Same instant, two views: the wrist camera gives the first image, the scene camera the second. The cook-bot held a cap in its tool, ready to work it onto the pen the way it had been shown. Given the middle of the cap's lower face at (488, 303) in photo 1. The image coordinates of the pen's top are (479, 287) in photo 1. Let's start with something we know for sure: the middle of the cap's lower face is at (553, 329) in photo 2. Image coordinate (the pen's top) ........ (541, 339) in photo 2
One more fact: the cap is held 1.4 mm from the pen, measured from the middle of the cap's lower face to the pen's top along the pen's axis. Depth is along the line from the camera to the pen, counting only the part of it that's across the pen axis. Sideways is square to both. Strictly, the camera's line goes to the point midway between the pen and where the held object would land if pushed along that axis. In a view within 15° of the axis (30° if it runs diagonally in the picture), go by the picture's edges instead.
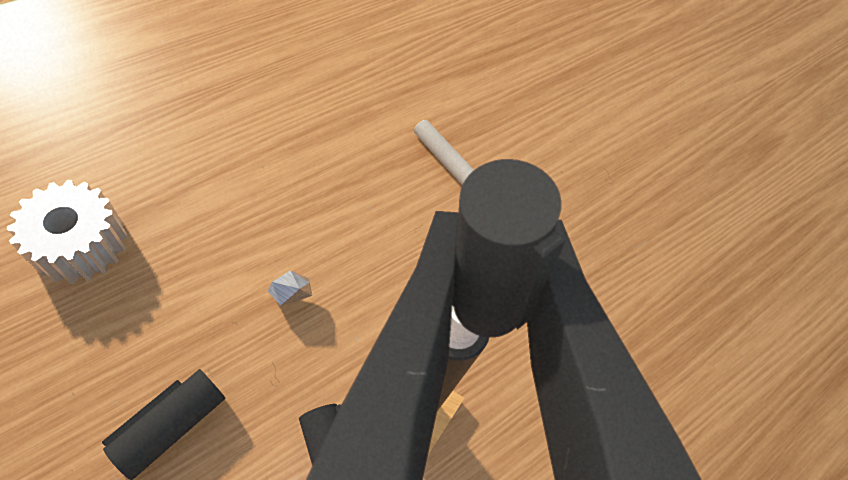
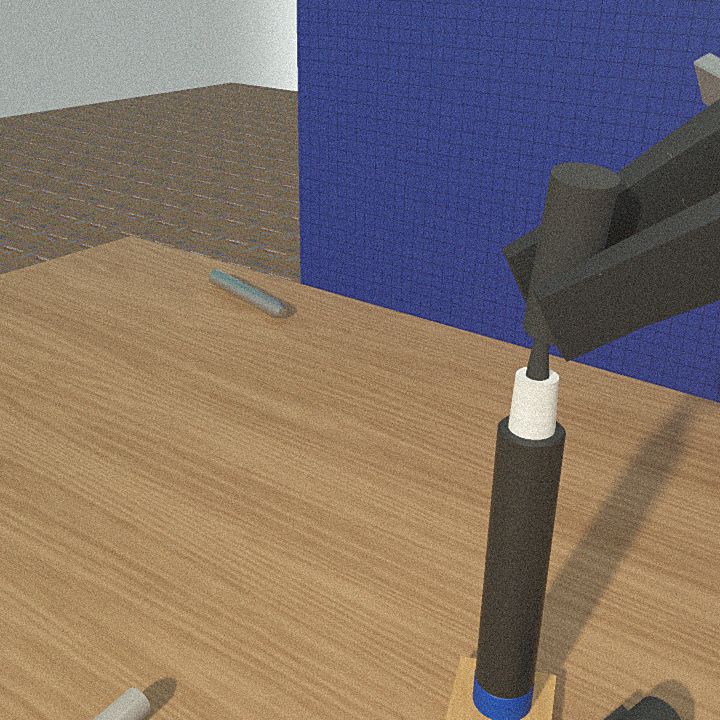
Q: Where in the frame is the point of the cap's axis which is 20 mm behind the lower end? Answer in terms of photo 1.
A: (496, 264)
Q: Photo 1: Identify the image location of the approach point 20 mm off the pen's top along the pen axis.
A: (500, 248)
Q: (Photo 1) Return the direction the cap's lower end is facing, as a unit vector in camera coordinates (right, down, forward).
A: [0.02, 0.48, 0.88]
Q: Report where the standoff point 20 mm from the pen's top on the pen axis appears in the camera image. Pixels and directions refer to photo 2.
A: (549, 267)
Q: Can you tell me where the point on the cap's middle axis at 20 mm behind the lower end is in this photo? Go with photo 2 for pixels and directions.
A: (567, 263)
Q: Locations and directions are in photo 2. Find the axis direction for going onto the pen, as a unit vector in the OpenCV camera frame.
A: [-0.01, 0.91, 0.42]
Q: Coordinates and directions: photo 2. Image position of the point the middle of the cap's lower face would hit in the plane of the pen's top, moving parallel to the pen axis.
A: (552, 334)
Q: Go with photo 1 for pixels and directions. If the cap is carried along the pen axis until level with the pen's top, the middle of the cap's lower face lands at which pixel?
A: (487, 305)
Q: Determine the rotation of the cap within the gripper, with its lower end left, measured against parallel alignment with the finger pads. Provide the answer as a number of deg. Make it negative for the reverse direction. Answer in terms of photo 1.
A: 0
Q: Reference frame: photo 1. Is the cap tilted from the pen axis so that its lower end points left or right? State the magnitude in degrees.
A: 8° right
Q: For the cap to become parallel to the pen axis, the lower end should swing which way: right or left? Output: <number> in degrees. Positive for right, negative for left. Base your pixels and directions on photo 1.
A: -8
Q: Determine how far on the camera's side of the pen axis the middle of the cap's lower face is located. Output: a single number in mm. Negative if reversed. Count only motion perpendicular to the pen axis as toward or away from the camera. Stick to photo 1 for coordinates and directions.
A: 2.9
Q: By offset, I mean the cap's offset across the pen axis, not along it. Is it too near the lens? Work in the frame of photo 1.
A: Yes
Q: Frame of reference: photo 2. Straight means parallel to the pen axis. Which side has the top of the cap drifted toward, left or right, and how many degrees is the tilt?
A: Right, 4°
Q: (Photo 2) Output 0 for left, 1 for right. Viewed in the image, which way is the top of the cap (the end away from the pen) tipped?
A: 1
